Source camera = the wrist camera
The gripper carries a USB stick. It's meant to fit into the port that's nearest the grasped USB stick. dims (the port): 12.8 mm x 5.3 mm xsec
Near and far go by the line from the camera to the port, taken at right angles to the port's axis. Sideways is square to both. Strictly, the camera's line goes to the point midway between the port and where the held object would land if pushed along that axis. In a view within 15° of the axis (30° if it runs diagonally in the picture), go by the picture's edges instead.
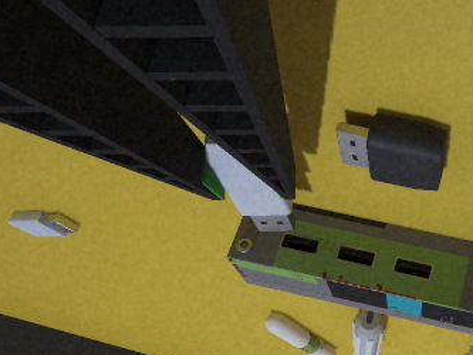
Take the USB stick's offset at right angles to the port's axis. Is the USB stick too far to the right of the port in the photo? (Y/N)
N

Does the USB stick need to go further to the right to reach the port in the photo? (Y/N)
Y

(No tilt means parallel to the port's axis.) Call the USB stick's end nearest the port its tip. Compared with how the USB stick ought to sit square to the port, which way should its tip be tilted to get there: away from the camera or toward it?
Away from the camera

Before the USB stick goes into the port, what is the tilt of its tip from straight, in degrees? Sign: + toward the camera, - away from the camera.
+2°

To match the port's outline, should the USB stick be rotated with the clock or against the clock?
with

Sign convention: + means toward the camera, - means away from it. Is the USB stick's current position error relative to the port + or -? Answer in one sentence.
The error is -.

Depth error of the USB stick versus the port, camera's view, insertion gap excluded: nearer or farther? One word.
farther

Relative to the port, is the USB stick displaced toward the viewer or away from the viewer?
Away from the viewer
